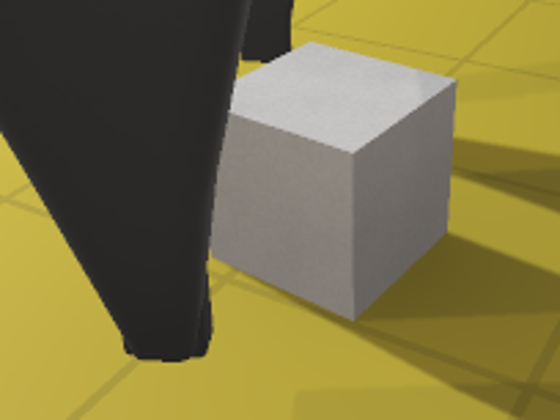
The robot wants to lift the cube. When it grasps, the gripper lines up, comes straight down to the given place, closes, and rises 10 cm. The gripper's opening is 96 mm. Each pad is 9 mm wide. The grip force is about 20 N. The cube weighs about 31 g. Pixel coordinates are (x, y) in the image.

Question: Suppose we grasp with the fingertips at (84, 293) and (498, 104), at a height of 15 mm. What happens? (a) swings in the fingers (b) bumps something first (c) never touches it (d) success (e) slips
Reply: d
